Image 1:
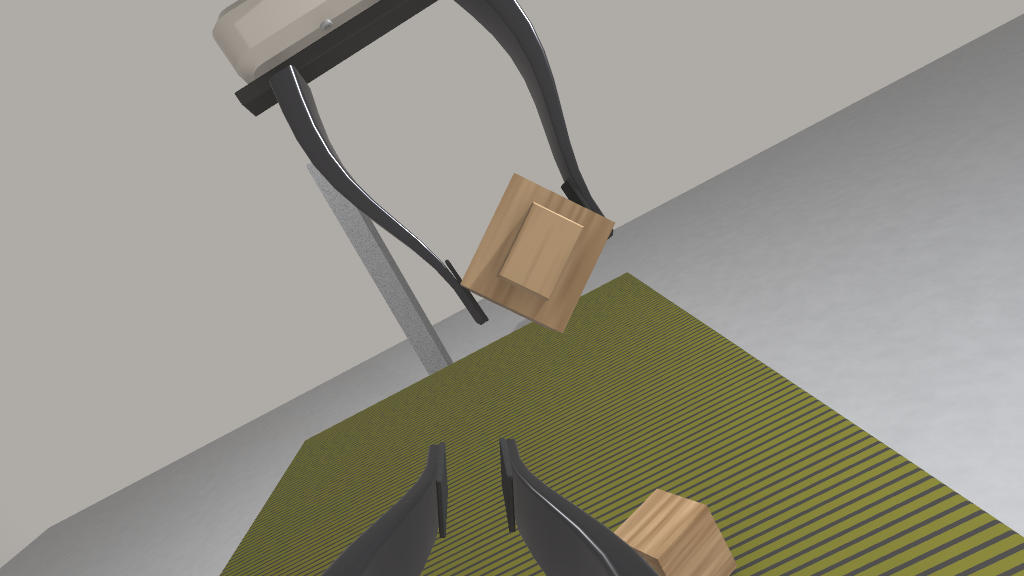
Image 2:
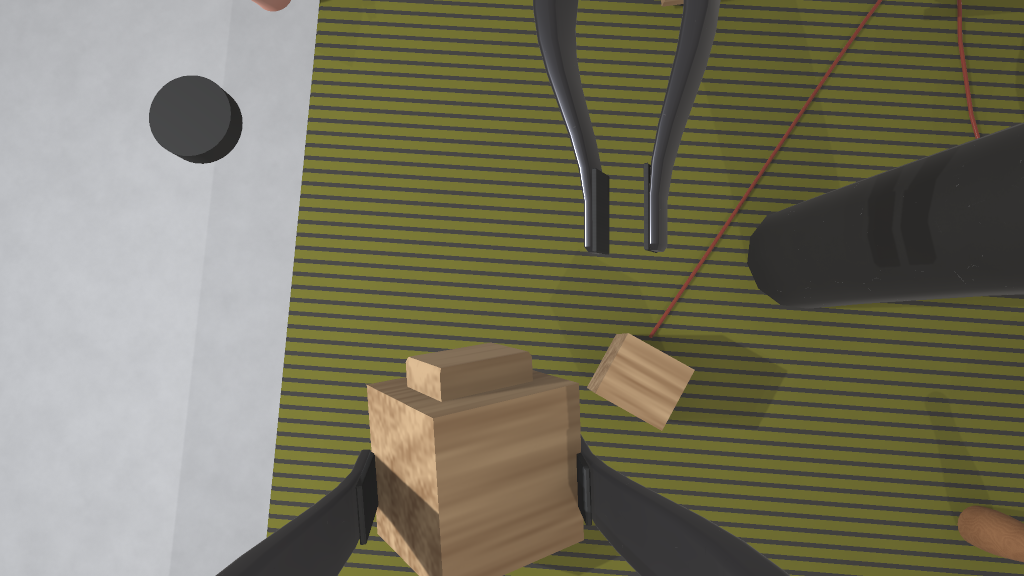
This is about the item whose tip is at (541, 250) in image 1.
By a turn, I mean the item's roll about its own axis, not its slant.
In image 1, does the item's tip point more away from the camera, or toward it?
Toward
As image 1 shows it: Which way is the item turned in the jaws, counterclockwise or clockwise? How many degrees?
30 deg counterclockwise
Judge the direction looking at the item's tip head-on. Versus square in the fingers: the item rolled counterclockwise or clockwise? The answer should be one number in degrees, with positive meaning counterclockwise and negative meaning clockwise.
30
